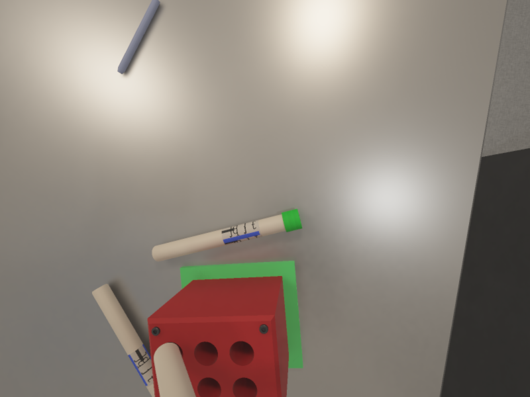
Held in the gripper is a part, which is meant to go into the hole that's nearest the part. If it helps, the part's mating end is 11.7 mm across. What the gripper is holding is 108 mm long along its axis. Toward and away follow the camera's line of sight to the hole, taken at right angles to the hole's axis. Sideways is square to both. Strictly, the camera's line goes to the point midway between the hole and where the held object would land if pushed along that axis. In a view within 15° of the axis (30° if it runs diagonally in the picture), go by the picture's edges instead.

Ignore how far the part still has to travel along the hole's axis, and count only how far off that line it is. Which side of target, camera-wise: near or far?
Near.
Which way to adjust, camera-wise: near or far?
Far.
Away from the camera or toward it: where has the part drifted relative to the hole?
Toward it
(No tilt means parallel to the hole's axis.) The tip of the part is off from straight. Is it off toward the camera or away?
away
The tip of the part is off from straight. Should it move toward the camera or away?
toward
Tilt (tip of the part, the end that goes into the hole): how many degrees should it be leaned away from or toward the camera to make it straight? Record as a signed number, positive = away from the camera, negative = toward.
-23°
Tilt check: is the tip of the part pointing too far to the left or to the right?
left
